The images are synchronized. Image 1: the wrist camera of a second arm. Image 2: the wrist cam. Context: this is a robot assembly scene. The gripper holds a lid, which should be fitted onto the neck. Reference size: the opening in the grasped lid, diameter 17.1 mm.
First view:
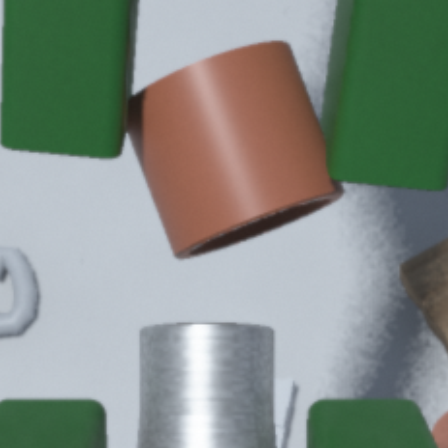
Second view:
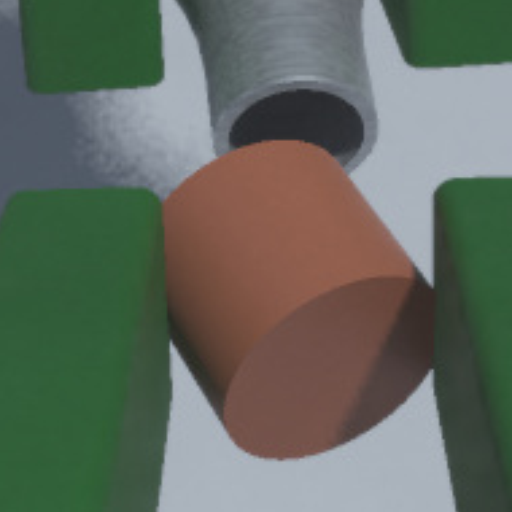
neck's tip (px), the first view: (206, 328)
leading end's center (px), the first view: (260, 227)
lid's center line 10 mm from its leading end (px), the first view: (228, 143)
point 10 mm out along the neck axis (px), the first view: (206, 240)
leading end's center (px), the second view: (242, 230)
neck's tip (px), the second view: (296, 138)
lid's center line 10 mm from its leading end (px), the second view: (294, 308)
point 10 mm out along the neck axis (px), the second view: (309, 220)
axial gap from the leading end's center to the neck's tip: 0.0113 m
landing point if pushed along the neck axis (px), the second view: (230, 136)
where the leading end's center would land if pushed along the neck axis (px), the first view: (260, 328)

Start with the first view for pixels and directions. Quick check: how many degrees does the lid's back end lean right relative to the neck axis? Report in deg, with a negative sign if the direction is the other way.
-21

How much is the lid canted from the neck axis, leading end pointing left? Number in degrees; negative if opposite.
-21

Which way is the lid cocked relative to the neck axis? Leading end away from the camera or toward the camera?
away
